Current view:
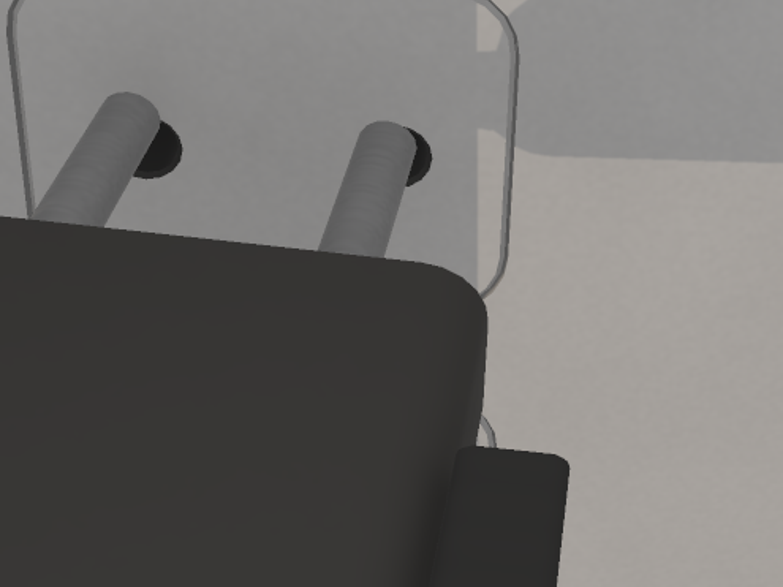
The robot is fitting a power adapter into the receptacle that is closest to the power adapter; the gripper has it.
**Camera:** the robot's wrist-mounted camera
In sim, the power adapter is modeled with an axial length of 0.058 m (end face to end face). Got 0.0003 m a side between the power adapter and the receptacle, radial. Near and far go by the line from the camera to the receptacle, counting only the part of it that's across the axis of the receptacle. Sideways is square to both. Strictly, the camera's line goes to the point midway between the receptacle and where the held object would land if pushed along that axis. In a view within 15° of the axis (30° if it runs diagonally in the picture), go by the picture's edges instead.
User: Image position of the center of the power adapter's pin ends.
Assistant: (261, 126)
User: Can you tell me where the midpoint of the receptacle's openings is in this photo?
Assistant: (270, 152)
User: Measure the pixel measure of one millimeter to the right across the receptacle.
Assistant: 13.3
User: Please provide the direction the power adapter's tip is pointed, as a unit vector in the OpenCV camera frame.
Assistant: [0.04, -0.53, 0.84]
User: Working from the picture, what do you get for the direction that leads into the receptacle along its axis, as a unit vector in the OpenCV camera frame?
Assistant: [-0.08, -0.44, 0.89]
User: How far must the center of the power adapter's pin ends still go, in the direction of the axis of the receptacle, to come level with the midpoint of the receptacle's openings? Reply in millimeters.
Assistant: 3 mm
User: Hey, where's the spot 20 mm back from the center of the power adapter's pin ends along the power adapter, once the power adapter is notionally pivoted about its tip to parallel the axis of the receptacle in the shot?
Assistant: (206, 288)
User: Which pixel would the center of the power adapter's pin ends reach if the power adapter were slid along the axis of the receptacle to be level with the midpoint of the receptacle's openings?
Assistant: (267, 108)
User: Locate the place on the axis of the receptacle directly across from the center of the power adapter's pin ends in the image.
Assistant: (264, 171)
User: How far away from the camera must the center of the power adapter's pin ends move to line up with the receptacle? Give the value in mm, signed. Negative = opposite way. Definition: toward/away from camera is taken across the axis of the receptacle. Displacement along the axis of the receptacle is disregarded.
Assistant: 4
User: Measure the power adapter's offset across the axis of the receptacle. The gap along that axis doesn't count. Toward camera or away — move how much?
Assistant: 4 mm away from the camera.
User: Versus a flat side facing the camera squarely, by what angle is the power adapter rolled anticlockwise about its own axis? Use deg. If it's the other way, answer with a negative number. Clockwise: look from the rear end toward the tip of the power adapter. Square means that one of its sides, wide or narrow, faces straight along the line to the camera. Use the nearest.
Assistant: 21
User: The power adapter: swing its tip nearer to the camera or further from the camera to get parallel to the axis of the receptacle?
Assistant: Further
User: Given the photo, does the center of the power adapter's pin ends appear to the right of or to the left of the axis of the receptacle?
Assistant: Left
